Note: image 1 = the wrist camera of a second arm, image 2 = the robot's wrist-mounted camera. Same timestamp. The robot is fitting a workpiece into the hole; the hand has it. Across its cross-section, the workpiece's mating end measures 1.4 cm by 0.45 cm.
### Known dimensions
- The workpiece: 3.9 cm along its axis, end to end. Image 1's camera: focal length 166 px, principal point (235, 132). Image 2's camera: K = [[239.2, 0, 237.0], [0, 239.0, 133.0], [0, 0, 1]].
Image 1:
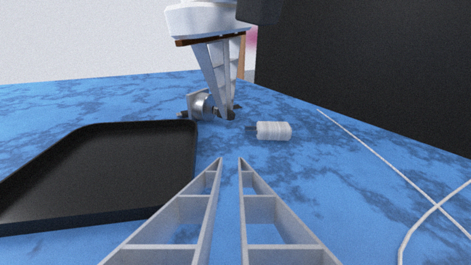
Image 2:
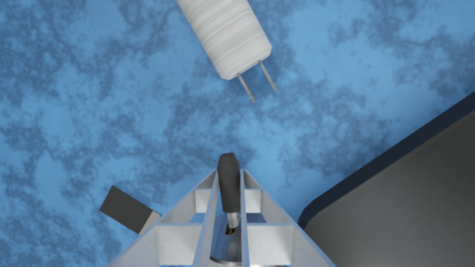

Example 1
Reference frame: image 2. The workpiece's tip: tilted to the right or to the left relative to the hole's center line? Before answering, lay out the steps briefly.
Tip at (235, 222)
30 mm back along its center line: (228, 170)
If it were straight, that would be at (233, 171)
The difference has a component of 4.2 px to the left
At about 1.83 px/mm, that's 4.2 / 1.83 = 2.3 mm
Its back end leans asin(2.3 / 30) = 4° that way, so its tip points to the right
So: right
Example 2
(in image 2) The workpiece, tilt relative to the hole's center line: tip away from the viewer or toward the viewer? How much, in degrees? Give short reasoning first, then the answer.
If it were straight, the workpiece would be seen about 58° from end-on
It's seen about 65° from end-on
Its back end leans 65 - 58 = 7° away from the viewer, so its tip points toward the viewer
So: toward, 7°
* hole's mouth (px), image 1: (212, 110)
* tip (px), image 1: (213, 110)
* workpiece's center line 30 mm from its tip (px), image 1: (229, 115)
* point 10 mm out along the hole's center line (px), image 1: (217, 111)
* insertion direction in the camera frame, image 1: [-0.87, -0.25, 0.42]
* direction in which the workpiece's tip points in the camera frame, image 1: [-0.91, -0.30, 0.29]
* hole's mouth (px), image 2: (231, 226)
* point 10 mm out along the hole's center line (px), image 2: (230, 211)
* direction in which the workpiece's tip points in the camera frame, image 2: [0.13, 0.99, 0.09]
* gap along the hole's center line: 3.8 mm
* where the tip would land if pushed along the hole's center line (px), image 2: (236, 228)
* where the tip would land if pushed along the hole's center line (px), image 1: (211, 110)
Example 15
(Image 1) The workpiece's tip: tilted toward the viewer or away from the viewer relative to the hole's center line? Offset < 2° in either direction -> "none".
toward
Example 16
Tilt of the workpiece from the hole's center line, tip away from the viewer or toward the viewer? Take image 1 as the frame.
toward
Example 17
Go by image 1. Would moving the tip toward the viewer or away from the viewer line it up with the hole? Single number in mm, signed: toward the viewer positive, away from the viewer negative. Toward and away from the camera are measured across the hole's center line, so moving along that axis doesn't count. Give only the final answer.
-3.1
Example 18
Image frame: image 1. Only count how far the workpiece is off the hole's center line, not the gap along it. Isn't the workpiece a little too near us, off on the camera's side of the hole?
Yes
